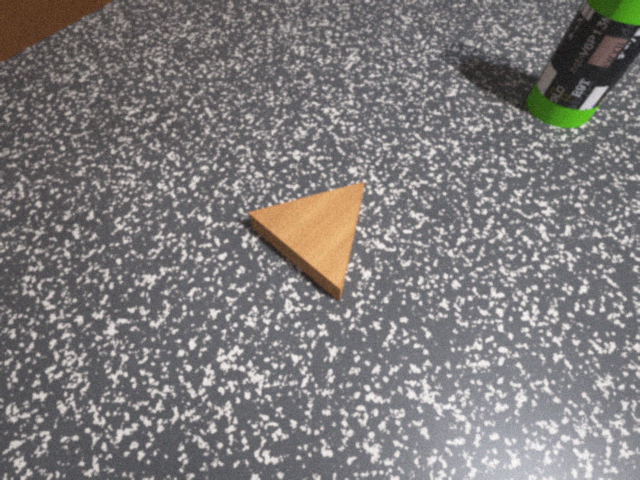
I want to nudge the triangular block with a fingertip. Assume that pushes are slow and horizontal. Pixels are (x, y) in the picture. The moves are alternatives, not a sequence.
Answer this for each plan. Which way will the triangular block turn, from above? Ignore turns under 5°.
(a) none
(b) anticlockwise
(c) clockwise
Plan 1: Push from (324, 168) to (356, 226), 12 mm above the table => c
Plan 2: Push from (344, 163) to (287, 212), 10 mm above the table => b
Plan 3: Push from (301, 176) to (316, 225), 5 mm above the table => a
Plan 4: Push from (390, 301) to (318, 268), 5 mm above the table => c
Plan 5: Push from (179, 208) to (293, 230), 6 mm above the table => a
